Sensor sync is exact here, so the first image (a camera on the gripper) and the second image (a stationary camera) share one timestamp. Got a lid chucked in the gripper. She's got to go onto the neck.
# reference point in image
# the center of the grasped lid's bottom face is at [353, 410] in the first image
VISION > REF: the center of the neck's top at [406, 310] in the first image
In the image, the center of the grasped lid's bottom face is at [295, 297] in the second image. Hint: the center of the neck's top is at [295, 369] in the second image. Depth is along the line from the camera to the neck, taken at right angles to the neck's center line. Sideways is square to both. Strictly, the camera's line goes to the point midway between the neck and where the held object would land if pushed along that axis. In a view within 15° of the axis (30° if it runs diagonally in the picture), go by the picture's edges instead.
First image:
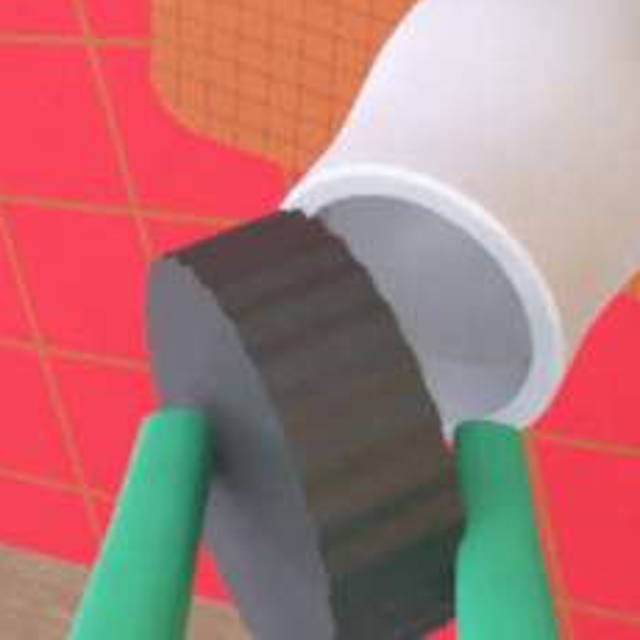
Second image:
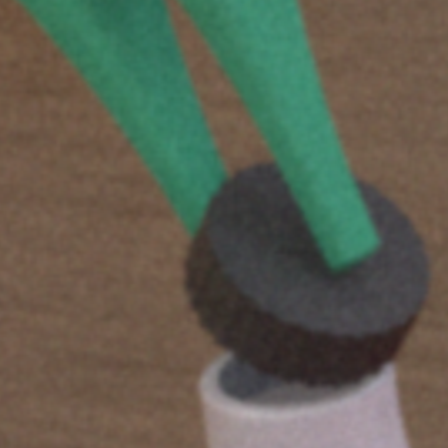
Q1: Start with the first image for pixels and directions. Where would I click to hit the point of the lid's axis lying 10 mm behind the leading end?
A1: [263, 451]
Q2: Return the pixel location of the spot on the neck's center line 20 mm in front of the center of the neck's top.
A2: [320, 439]
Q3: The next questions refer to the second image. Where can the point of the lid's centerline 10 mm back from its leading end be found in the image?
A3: [312, 260]
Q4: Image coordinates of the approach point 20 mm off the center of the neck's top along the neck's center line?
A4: [280, 267]
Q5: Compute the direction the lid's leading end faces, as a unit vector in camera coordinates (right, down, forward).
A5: [-0.33, 0.70, 0.63]
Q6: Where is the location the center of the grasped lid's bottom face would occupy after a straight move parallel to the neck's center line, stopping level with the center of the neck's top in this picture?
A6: [304, 363]
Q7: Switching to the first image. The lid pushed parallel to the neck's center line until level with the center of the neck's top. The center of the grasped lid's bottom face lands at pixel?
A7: [406, 329]
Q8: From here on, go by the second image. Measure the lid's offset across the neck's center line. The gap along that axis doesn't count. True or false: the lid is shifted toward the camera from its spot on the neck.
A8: False
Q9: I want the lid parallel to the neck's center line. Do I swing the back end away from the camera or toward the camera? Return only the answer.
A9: Away
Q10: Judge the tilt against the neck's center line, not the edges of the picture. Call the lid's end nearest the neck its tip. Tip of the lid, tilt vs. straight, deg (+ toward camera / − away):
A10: -25°
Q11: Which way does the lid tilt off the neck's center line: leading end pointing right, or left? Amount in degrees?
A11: 24 deg left
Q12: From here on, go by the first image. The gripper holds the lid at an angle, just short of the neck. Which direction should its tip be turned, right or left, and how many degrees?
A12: Left, 29 degrees
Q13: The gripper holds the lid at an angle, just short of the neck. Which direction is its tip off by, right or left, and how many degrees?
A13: Right, 29 degrees
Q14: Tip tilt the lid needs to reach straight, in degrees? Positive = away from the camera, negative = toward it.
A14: +18°
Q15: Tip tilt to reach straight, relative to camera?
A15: 18° away from the camera.
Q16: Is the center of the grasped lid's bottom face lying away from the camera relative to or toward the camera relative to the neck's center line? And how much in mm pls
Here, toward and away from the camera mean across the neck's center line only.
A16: 2.3 mm away
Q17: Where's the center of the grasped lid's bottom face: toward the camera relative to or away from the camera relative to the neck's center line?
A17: Away
